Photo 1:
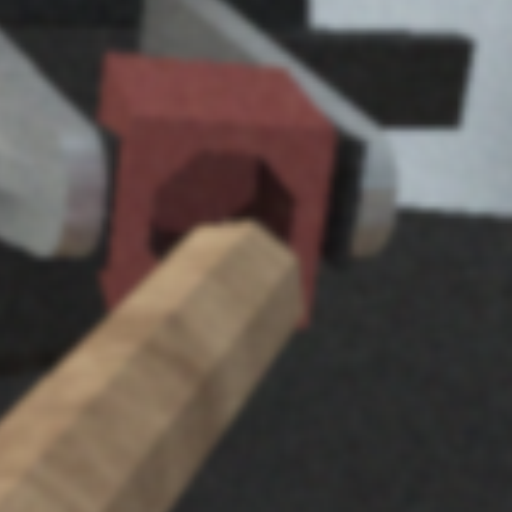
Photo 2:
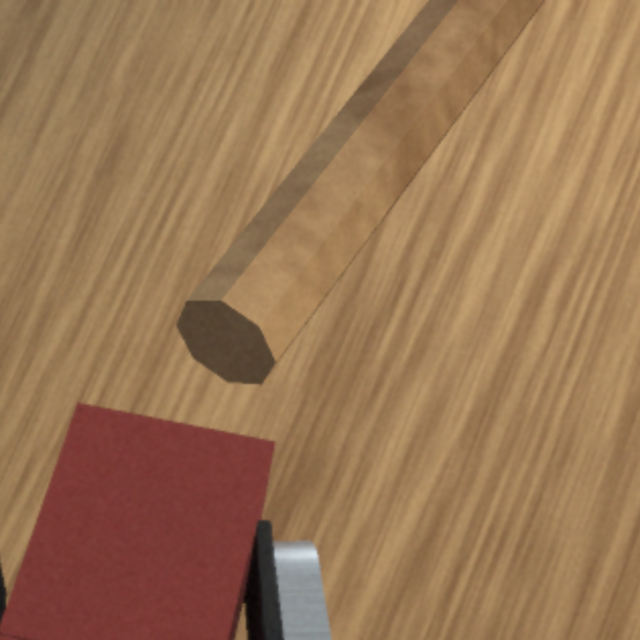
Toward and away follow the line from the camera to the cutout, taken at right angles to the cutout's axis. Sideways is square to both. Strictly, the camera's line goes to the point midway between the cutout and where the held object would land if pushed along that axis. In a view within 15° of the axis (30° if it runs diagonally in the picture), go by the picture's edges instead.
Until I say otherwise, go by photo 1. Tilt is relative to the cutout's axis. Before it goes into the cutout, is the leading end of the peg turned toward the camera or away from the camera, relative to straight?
away

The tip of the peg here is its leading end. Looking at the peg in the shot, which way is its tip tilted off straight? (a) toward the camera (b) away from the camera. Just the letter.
b

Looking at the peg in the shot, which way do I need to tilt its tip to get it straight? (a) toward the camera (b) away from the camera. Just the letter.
a

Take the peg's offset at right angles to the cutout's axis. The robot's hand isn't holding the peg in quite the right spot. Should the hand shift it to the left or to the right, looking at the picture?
It should shift it to the right.

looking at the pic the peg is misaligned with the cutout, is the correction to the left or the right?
to the right

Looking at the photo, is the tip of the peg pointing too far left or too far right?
It's pointing too far right.

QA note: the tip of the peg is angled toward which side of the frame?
Right
